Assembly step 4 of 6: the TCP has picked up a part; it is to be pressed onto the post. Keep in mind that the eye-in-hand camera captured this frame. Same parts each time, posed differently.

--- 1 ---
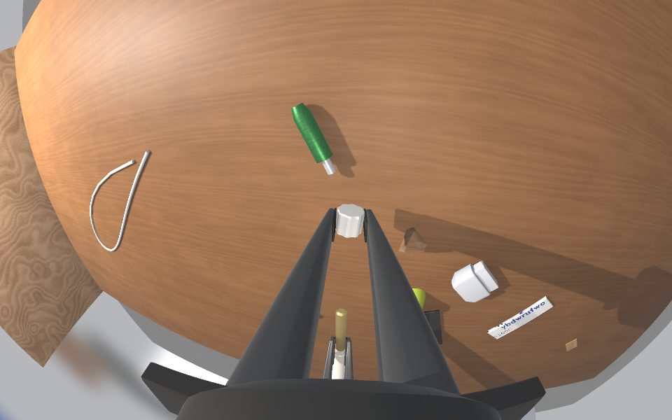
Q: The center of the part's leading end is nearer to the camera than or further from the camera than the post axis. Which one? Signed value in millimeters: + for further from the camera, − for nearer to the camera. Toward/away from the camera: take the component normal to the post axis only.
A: 2

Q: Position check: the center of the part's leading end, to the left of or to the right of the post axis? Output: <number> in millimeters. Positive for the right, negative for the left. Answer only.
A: 3

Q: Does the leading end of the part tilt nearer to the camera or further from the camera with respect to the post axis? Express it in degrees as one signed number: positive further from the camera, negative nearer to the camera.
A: 6

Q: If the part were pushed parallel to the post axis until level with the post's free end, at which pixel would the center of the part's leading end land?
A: (345, 308)

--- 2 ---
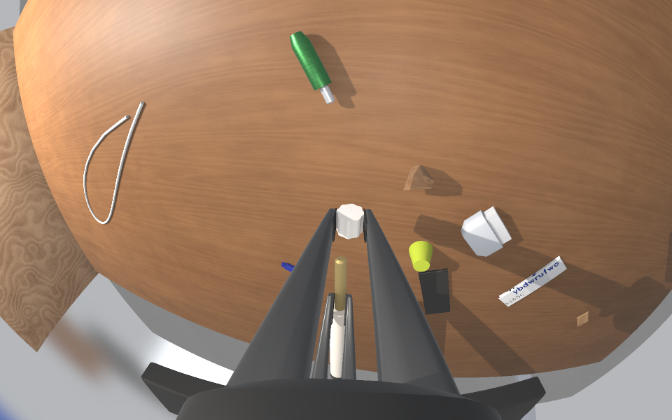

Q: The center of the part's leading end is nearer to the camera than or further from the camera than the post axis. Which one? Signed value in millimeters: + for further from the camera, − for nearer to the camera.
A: 1

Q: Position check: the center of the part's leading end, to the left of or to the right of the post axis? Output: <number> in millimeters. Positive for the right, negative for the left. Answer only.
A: 5

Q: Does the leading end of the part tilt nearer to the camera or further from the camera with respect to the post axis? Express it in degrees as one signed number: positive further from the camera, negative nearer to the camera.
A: 14

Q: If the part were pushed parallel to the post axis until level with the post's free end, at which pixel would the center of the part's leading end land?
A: (348, 258)

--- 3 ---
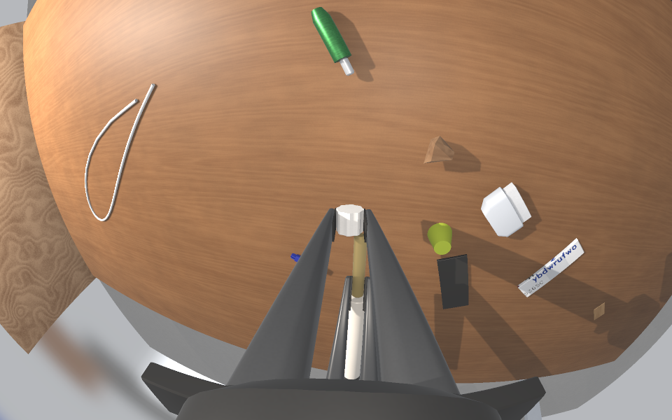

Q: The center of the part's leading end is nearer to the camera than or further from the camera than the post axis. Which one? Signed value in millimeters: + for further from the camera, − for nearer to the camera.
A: 0

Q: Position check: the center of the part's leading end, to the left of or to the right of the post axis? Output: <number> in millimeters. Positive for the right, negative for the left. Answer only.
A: -7

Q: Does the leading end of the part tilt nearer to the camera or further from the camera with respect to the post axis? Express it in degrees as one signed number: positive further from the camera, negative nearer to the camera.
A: -1

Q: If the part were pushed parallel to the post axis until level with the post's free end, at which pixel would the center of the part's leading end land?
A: (349, 234)

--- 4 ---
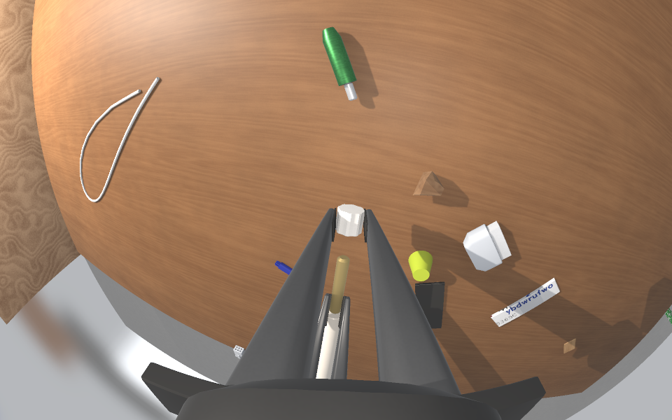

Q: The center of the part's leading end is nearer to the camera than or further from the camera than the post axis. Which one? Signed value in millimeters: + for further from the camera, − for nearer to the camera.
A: 0

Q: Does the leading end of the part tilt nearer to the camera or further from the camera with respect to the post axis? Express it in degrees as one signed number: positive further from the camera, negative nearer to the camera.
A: 0

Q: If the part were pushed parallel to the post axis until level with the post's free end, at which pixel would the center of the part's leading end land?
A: (343, 257)

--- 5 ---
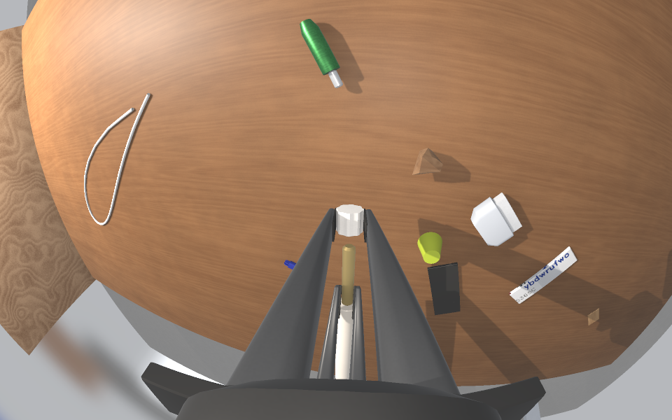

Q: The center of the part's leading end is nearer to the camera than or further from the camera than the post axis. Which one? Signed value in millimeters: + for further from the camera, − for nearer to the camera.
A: 0

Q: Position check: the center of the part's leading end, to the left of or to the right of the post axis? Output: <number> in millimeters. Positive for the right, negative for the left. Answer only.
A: 0

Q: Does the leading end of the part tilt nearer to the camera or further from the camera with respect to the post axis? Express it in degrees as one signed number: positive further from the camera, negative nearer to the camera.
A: 0

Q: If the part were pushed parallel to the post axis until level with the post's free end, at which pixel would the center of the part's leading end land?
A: (349, 245)

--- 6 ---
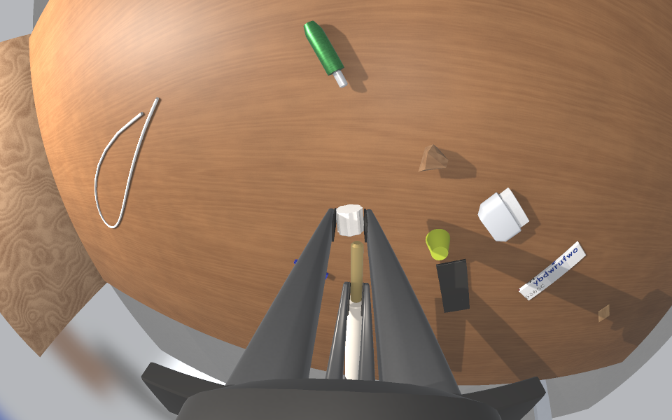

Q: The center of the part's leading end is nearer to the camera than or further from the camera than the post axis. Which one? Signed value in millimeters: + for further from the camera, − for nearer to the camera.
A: -3

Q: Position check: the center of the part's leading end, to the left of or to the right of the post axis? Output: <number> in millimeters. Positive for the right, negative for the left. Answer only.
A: -4

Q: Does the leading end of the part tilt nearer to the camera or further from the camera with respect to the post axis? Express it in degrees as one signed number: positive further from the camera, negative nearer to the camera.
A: -1

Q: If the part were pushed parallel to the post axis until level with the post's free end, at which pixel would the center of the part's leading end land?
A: (351, 244)

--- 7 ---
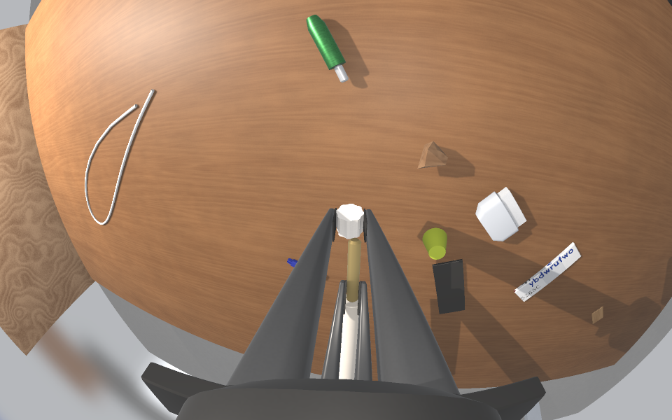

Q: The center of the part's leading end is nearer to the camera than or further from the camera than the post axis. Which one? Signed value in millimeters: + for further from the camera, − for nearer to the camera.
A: 3

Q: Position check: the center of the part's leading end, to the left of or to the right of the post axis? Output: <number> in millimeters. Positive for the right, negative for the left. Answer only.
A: -3

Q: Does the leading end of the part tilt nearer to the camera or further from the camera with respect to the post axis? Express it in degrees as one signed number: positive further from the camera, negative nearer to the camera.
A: 20

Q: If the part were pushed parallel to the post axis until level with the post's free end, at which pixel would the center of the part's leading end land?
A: (349, 237)

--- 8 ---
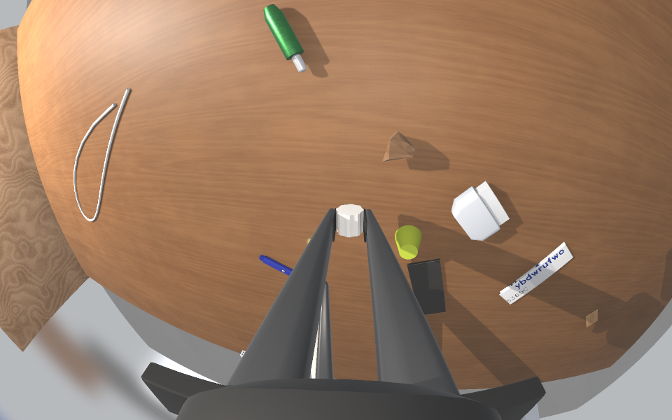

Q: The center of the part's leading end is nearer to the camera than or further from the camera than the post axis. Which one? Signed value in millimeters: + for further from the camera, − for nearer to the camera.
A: 8

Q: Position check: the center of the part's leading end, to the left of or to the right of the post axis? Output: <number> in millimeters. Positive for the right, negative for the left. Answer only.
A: 21

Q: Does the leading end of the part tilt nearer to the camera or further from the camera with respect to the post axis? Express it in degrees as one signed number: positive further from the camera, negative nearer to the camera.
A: 4

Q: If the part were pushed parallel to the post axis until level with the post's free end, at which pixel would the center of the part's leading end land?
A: (350, 232)
